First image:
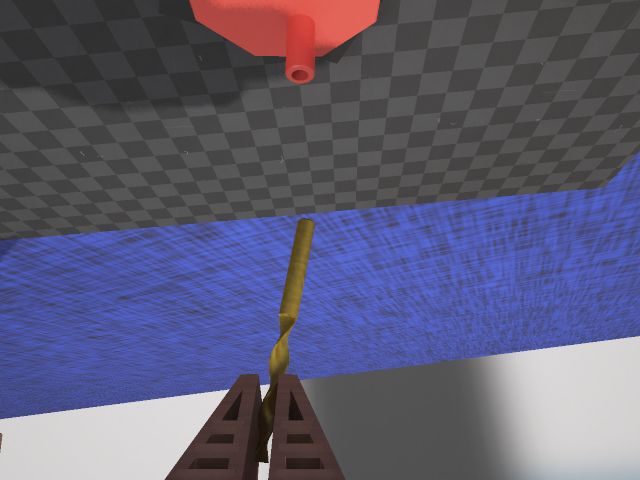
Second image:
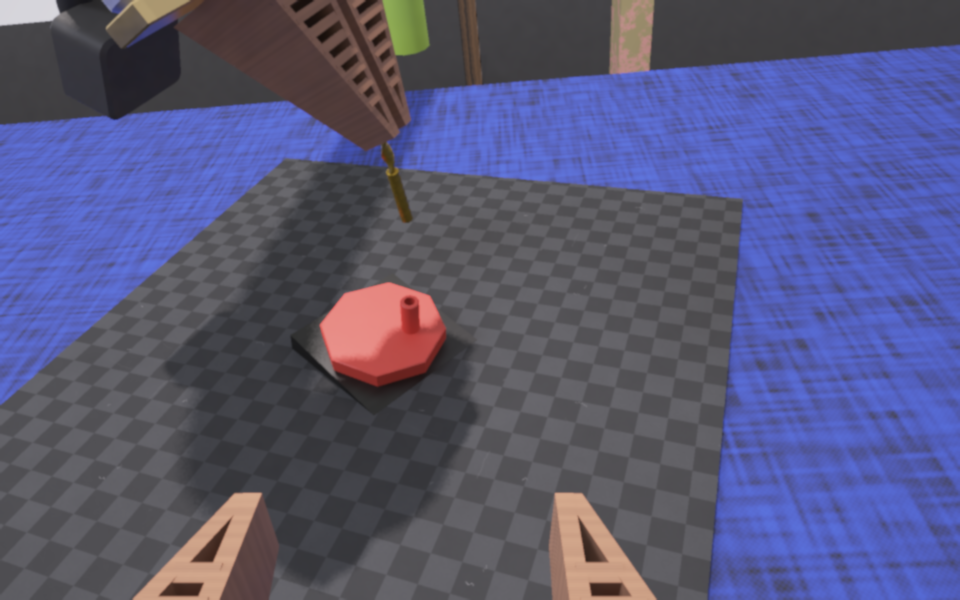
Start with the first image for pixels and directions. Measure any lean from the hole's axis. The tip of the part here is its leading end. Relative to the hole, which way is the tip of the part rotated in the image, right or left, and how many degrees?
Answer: Right, 10 degrees
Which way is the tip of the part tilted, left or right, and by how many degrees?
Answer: Right, 10 degrees
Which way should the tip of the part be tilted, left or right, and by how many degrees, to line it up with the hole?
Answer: Left, 10 degrees
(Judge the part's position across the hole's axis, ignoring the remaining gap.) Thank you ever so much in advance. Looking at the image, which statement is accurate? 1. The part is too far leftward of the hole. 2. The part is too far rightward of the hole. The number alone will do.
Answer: 2
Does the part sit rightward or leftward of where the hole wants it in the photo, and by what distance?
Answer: Rightward, 2 mm
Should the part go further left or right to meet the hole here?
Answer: left
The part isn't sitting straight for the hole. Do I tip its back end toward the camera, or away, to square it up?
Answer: Away
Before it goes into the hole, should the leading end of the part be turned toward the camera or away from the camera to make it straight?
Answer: toward
